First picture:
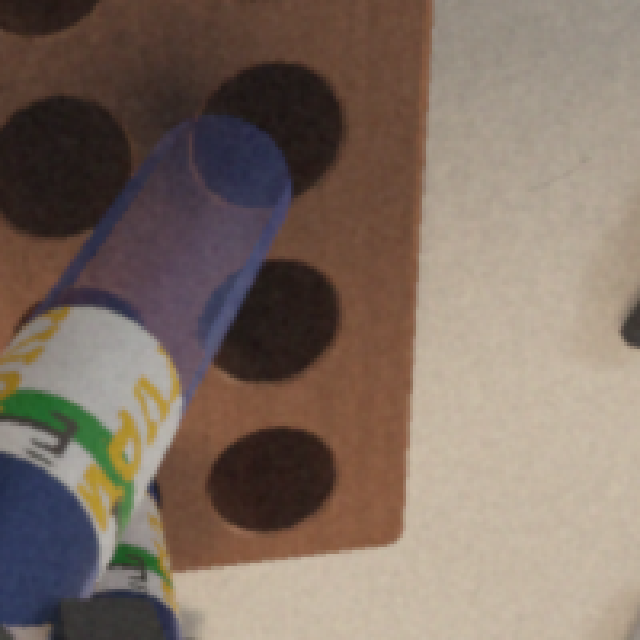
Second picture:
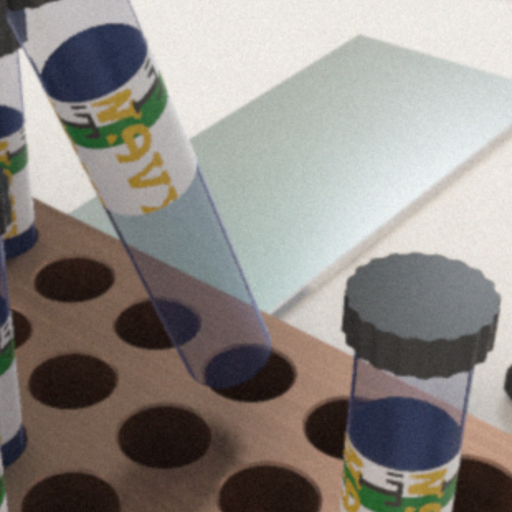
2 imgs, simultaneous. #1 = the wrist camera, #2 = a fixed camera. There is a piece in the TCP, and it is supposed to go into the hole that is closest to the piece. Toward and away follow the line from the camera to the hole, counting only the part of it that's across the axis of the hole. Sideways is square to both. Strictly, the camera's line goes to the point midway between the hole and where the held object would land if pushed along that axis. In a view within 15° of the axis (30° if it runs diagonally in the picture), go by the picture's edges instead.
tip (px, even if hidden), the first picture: (218,186)
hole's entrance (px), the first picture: (267,139)
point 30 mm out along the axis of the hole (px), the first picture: (317,253)
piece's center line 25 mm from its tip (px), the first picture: (160,279)
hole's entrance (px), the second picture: (249,372)
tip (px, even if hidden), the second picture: (228,353)
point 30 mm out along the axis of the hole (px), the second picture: (253,244)
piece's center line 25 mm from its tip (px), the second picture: (189,270)
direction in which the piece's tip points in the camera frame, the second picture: [0.35, 0.60, 0.72]
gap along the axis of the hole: 9 mm
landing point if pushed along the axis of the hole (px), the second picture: (227,391)
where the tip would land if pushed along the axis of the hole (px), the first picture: (206,154)
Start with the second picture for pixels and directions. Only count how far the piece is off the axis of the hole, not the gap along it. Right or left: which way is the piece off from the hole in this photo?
It's off to the left.
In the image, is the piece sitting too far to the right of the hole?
No
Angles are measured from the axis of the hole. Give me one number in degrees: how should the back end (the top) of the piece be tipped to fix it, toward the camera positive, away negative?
-15°
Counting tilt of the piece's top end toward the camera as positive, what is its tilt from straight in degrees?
15°
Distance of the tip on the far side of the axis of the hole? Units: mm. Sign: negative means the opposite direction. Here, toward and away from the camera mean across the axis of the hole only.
-6
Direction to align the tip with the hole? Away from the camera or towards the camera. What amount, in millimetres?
6 mm away
